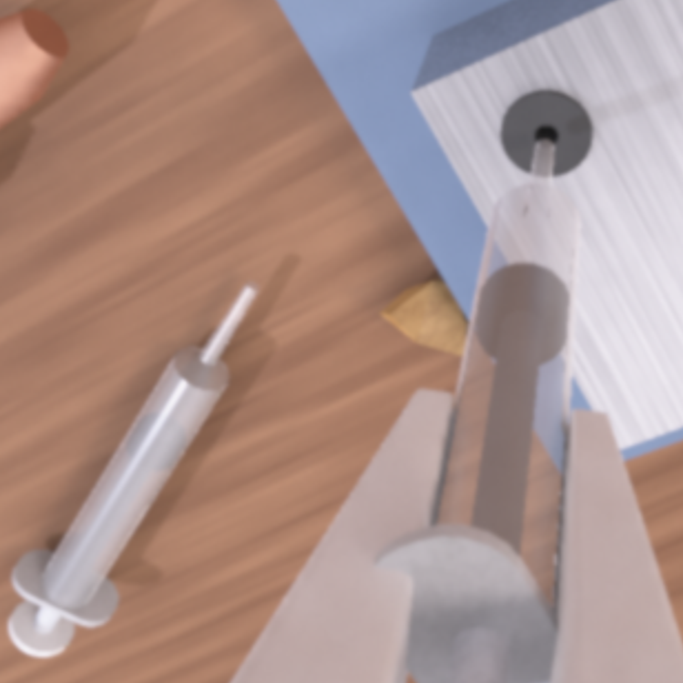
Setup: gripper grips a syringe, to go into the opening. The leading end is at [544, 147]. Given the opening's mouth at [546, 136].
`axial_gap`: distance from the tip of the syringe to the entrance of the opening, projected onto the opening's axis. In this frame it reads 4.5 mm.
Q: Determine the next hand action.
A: It's lined up and straight, so push it straight in.
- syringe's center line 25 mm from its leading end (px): [535, 223]
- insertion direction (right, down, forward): [0.05, -0.41, 0.91]
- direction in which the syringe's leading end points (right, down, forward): [0.05, -0.41, 0.91]
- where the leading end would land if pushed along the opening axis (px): [546, 136]
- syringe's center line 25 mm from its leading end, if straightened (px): [535, 223]
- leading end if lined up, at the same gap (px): [544, 147]
